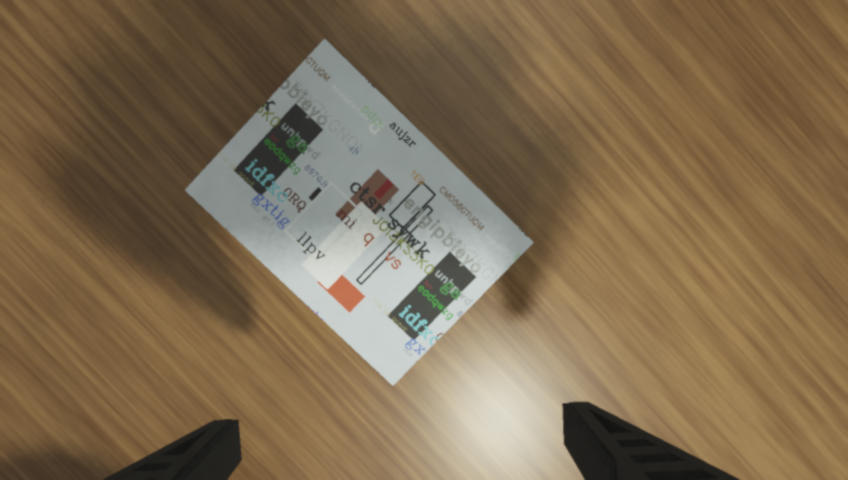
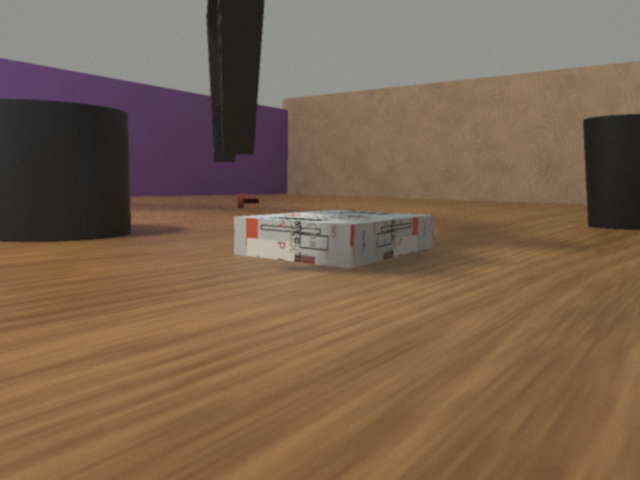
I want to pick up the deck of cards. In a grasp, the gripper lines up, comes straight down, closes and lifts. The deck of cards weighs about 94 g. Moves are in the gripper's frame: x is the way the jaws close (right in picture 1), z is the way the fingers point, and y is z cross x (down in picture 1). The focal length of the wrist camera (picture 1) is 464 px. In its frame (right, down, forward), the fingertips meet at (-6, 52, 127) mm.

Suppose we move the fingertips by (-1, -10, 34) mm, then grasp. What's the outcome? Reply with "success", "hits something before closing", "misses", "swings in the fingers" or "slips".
slips

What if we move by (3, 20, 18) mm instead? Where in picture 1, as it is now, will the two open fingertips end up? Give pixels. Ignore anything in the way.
(278, 472) and (556, 459)

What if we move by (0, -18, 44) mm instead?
(285, 333) and (525, 321)

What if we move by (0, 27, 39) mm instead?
(290, 457) and (532, 445)

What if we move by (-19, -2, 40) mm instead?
(230, 382) and (475, 370)
